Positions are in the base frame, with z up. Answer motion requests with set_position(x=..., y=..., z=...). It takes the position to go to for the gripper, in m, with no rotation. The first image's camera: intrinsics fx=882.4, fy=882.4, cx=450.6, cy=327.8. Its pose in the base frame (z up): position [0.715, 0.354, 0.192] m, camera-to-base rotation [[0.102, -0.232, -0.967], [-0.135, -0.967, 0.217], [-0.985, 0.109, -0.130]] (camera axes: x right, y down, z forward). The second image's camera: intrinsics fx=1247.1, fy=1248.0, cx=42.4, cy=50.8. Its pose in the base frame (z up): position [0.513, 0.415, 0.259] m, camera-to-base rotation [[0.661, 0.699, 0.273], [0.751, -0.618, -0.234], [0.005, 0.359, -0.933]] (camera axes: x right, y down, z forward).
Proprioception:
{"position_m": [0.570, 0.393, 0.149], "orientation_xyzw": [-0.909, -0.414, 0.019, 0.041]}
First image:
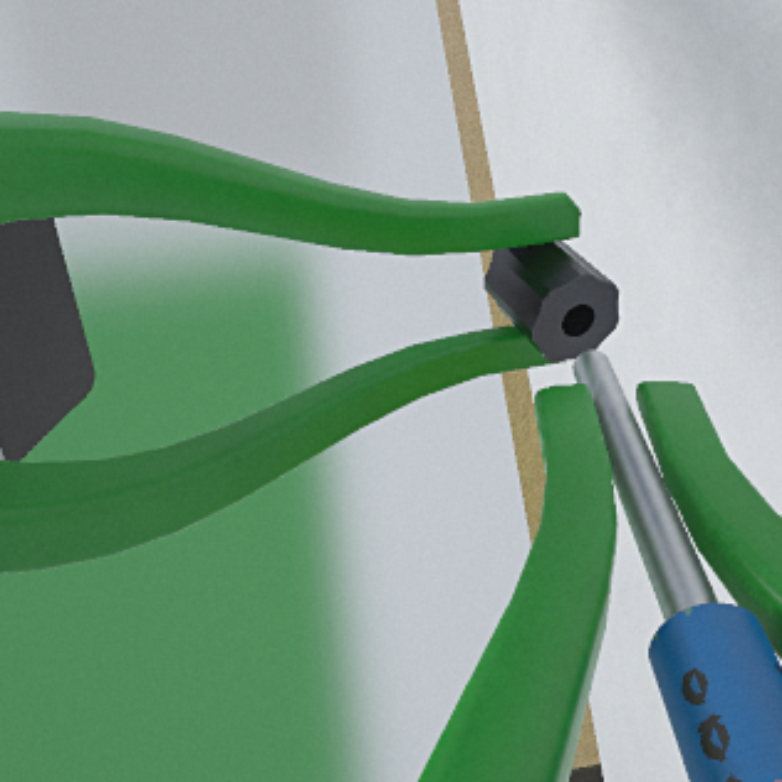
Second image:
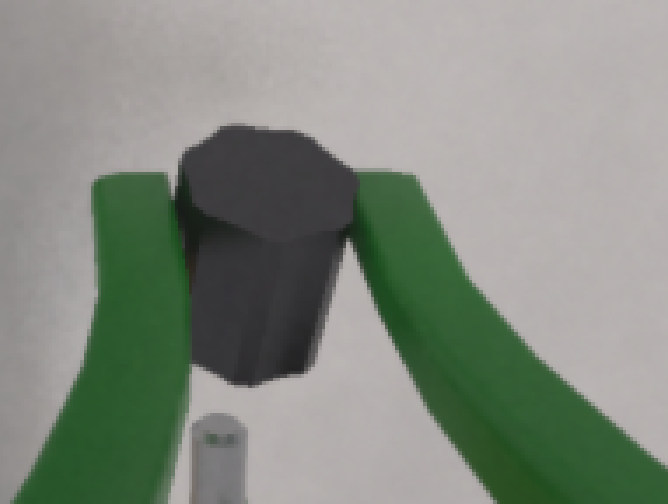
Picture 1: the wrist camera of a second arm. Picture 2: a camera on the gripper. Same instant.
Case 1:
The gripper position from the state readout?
[0.570, 0.393, 0.149]
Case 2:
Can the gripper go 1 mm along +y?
set_position(x=0.570, y=0.394, z=0.149)
